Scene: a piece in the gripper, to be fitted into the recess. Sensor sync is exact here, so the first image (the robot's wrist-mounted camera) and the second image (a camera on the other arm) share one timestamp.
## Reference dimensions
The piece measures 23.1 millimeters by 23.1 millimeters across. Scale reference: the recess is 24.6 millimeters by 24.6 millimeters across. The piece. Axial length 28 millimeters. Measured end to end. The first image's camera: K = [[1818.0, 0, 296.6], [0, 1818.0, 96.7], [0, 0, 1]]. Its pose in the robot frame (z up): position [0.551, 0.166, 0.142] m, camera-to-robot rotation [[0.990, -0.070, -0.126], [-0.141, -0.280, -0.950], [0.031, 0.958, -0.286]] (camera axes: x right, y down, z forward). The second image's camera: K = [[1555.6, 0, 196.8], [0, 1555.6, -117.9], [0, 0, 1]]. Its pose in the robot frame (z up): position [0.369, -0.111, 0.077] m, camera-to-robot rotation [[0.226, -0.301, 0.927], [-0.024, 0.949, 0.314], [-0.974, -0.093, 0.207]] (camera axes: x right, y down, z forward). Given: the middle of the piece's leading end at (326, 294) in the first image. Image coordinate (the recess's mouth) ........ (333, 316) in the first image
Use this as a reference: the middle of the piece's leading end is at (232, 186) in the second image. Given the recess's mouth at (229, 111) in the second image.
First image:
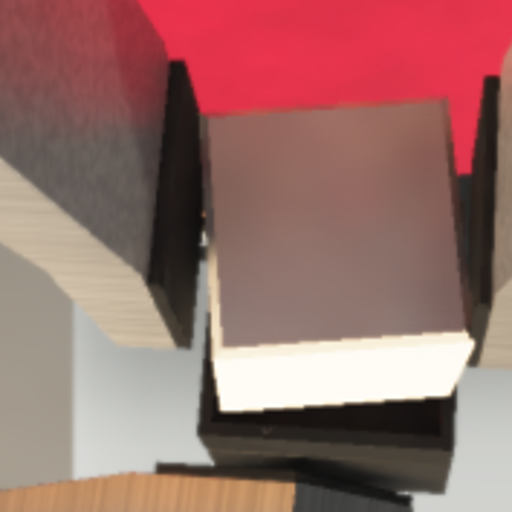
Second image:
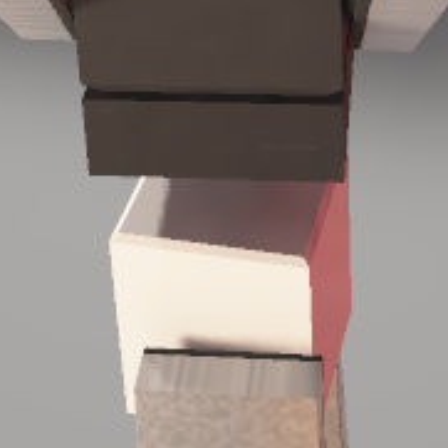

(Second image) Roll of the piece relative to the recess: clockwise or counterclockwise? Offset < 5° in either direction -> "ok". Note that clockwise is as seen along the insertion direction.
counterclockwise
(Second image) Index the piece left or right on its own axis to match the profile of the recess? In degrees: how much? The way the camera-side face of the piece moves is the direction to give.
8° right
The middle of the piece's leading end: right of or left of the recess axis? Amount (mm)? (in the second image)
0.0 mm
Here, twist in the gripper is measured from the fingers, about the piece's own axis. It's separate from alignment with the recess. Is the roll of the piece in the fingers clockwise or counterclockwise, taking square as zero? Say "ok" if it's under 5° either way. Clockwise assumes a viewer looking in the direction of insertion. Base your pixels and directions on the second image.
counterclockwise
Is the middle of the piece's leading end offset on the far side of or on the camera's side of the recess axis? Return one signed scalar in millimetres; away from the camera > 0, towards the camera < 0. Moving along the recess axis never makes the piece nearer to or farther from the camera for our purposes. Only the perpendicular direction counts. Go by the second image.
-0.4
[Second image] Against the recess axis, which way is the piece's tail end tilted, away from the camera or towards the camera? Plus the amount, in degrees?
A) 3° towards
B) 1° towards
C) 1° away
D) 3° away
D
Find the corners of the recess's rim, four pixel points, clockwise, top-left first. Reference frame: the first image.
(230, 201), (451, 213), (441, 436), (211, 421)
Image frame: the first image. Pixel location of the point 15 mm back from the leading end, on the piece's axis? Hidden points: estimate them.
(330, 257)
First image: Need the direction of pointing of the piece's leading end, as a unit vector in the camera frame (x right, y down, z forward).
[-0.01, 0.33, 0.94]
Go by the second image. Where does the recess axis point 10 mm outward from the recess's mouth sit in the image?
(233, 184)
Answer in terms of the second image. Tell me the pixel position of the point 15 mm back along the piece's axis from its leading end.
(238, 286)
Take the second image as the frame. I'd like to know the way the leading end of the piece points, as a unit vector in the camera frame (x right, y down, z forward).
[-0.06, -0.90, -0.44]
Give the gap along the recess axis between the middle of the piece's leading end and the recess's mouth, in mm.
10.0
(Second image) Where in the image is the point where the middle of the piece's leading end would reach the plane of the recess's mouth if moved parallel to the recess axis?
(229, 113)
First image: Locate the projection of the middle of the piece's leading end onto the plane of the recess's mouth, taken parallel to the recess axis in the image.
(329, 315)
